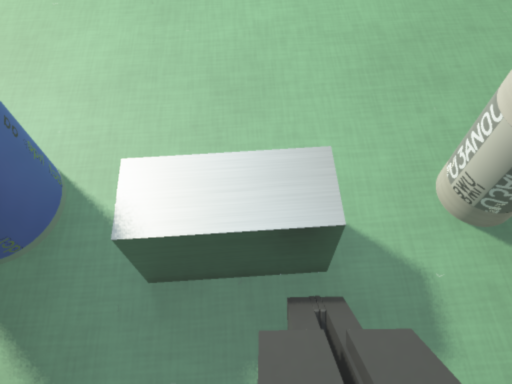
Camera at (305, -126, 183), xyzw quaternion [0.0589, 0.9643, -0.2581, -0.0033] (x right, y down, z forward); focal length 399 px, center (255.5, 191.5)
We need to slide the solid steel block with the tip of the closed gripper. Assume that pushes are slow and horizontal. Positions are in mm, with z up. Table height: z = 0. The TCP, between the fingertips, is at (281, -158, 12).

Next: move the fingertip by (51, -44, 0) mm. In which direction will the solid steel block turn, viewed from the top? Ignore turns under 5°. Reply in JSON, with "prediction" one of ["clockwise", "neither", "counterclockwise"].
{"prediction": "clockwise"}
